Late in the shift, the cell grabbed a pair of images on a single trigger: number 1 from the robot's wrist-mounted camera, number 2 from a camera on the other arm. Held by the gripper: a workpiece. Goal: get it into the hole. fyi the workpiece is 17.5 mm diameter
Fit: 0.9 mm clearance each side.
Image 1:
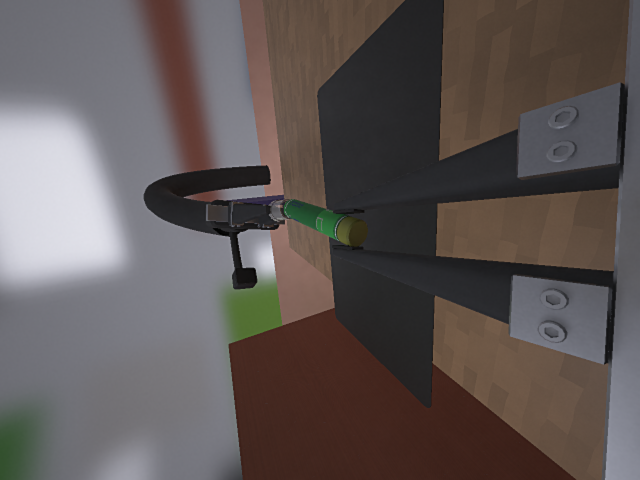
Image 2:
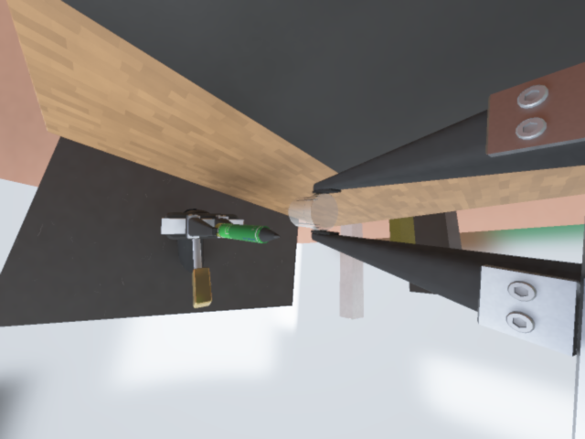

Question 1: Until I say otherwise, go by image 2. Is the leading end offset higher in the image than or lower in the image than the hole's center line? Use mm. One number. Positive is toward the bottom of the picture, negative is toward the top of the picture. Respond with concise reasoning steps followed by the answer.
Leading end at x=279, y=236, hole at x=300, y=211
Gap along the axis ≈ 30.2 mm
Pushed straight in, it lands at x=298, y=240
Its miss has a component of 28.2 px toward the bottom of the picture
Scale that way ≈ 1.24 px/mm
Offset = 28.2 / 1.24 = 22.7 mm
Final answer: +22.7
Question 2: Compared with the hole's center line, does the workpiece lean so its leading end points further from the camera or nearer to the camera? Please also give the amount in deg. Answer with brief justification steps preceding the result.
Leading end at x=279, y=236
50 mm back along its center line: x=247, y=232
If it were straight, that would be at x=257, y=231
The difference has a component of 10.6 px nearer to the camera
At about 0.84 px/mm, that's 10.6 / 0.84 = 12.6 mm
Its back end leans asin(12.6 / 50) = 15° that way, so its leading end points further from the camera
Final answer: further, 15°
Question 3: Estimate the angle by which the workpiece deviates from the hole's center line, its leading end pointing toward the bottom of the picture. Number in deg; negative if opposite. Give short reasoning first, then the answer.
Leading end at x=279, y=236
50 mm back along its center line: x=247, y=232
If it were straight, that would be at x=257, y=231
The difference has a component of 1.6 px toward the bottom of the picture
At about 0.9 px/mm, that's 1.6 / 0.9 = 1.8 mm
Its back end leans asin(1.8 / 50) = 2° that way, so its leading end points toward the top of the picture
Final answer: -2
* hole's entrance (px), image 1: x=288, y=209
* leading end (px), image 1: x=282, y=204
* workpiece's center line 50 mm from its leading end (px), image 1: x=309, y=215
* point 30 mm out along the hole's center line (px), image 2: x=280, y=211
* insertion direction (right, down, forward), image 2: [0.56, 0.03, -0.83]
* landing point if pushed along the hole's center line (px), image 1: x=270, y=207
